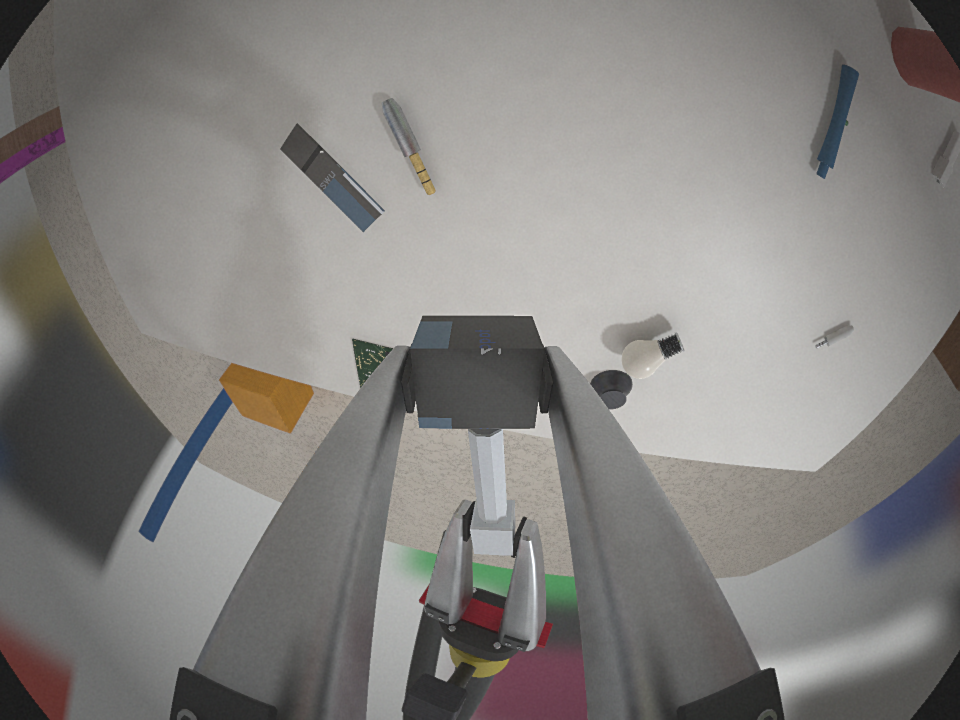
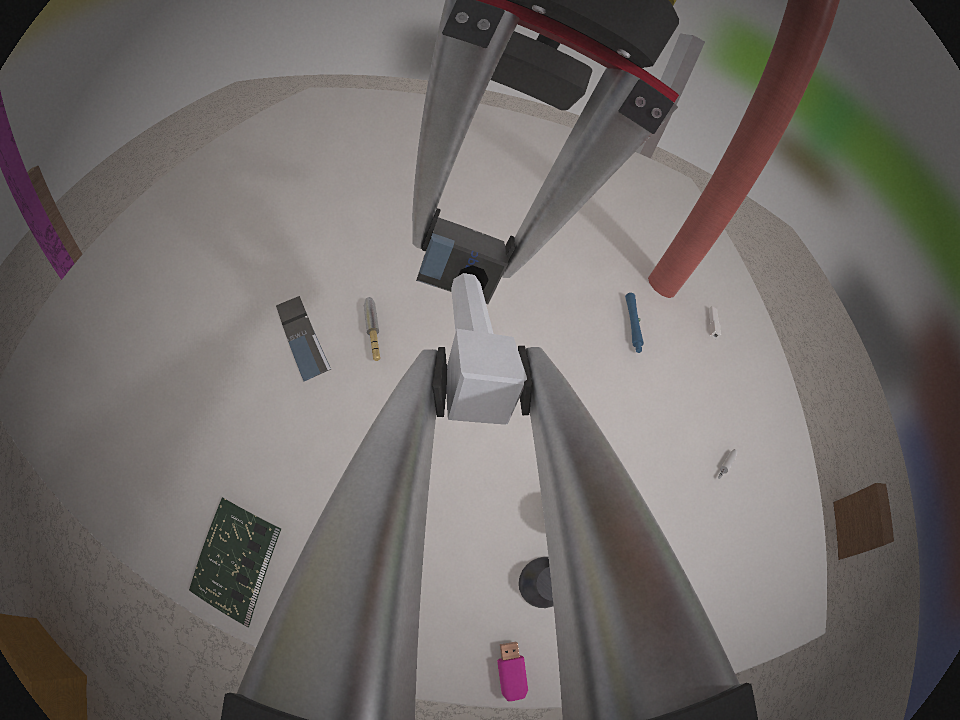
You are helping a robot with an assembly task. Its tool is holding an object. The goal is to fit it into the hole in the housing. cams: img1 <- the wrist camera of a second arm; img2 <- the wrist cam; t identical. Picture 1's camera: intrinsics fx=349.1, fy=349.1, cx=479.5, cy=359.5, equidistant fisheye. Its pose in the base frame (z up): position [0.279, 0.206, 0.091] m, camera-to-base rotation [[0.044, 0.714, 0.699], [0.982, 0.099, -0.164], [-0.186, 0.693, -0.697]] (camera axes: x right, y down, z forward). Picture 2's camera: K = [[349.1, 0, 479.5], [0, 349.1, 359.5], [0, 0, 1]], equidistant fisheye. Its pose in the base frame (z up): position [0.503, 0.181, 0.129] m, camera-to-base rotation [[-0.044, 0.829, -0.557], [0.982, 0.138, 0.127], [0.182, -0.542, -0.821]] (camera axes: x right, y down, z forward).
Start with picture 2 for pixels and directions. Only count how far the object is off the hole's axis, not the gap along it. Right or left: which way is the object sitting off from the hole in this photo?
left
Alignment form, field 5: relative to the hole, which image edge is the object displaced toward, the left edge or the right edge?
Left edge
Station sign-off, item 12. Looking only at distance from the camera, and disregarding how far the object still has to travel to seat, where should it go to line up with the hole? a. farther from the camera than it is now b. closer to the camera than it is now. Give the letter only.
a
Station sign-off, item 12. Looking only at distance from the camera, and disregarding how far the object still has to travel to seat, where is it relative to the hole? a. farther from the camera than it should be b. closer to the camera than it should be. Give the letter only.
b
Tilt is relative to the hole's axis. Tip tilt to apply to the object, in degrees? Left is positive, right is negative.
-6°
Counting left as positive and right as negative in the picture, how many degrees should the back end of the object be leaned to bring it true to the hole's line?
6°
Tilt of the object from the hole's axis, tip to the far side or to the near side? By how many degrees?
2 degrees to the far side
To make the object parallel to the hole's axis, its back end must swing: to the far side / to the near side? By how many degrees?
2 degrees to the far side
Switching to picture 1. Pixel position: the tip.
(485, 425)
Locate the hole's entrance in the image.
(494, 406)
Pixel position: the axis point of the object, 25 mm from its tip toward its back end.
(489, 473)
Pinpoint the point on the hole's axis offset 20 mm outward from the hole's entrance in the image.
(492, 447)
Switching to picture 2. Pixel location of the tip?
(465, 285)
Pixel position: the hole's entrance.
(472, 279)
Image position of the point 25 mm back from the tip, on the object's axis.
(470, 313)
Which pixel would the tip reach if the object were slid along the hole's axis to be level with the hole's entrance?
(466, 277)
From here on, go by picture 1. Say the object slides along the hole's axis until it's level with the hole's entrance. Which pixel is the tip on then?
(485, 407)
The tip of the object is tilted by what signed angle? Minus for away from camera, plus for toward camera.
-4°
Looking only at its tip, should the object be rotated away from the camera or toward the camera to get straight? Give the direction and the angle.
Toward the camera, 4°
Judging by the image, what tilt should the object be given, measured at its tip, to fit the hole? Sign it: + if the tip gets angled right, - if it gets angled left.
5°
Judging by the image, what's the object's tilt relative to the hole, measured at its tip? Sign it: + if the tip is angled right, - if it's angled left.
-5°
